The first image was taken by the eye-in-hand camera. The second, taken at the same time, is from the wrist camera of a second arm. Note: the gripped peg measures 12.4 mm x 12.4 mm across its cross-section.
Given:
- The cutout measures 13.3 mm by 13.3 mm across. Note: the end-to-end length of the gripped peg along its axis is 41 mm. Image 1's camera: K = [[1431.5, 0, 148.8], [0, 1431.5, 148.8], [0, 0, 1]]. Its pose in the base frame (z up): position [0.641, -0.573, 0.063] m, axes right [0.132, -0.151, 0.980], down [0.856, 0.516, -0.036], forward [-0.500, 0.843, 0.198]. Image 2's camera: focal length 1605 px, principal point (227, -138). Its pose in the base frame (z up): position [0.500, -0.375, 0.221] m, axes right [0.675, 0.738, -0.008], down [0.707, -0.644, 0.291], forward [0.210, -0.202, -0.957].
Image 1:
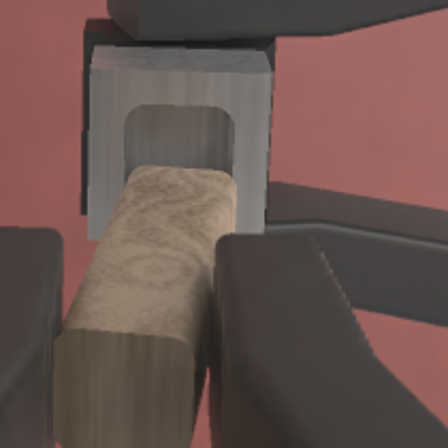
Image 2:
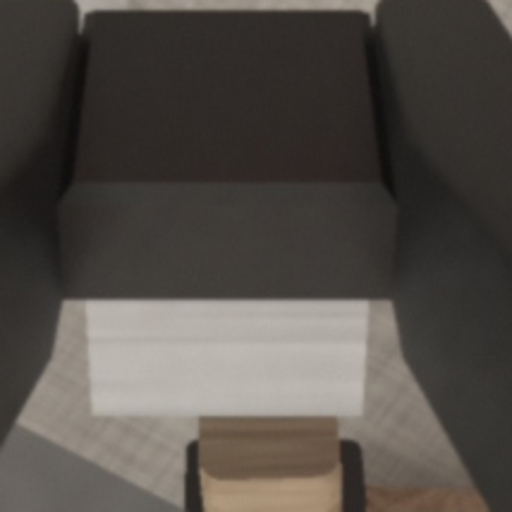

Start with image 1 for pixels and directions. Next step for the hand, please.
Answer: Swing the gripped peg's rear end 8° right and 2° to the near side, pivoting on its leading end. Shift the gripped peg 3.7 mm to the near side. Then guide it straight in.

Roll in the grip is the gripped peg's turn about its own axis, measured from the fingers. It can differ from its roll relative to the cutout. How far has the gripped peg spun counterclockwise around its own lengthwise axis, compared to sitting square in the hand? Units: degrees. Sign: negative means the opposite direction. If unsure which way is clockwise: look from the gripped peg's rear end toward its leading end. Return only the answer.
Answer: 0
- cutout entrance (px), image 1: (178, 158)
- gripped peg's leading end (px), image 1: (181, 219)
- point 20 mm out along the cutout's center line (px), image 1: (181, 212)
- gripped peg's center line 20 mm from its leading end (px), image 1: (156, 293)
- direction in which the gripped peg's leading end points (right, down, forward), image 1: [0.14, -0.33, 0.93]
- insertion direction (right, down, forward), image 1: [0.00, -0.28, 0.96]
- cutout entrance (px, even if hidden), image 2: (227, 317)
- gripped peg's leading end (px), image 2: (268, 416)
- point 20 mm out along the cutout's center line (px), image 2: (227, 479)
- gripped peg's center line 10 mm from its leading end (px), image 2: (272, 480)
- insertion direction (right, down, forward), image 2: [0.00, -0.88, -0.48]
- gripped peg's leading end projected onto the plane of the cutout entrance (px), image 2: (269, 319)
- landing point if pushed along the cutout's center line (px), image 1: (179, 187)
